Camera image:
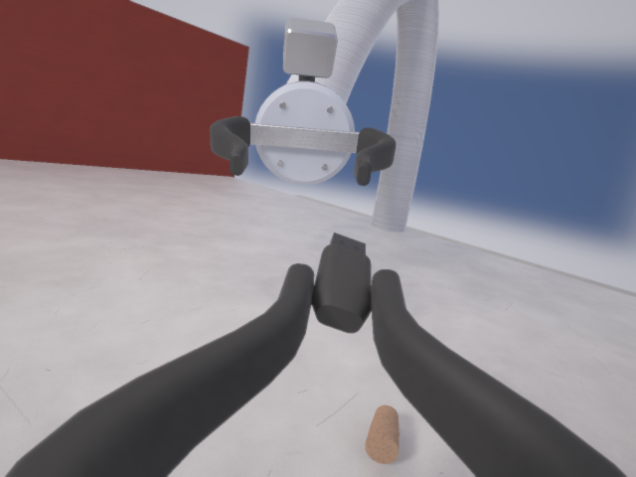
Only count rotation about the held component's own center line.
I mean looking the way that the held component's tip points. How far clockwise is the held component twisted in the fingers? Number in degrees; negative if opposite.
+17
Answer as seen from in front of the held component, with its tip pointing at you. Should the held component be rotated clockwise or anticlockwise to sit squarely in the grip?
Clockwise
